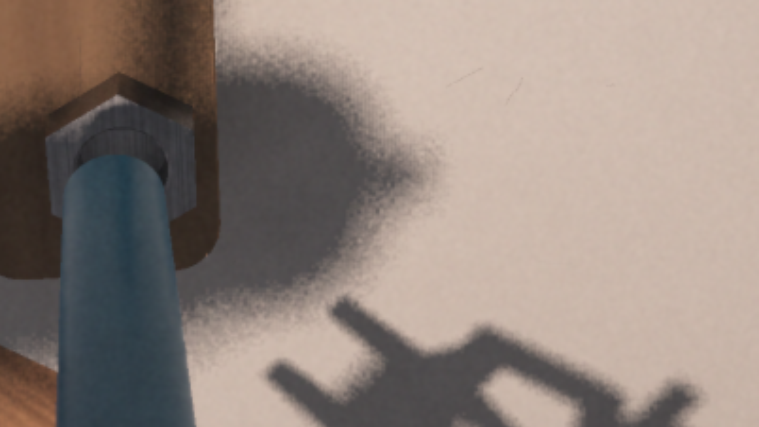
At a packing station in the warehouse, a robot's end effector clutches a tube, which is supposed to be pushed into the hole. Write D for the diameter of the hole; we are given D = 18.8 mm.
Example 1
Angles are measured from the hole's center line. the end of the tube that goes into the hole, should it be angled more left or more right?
right

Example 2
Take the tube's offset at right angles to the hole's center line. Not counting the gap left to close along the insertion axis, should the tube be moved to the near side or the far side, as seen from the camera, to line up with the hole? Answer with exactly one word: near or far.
far

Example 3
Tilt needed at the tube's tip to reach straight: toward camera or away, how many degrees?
Away, 2°

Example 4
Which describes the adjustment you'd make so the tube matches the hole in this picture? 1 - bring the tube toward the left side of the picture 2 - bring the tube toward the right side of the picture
2

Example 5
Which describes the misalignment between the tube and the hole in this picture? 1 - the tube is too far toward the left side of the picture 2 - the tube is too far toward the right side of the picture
1
